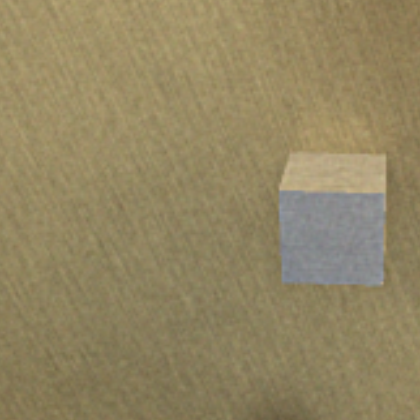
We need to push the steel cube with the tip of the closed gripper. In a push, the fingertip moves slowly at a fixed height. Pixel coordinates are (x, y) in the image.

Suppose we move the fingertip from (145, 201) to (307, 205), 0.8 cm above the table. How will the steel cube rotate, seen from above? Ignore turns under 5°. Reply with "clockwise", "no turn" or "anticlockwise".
no turn
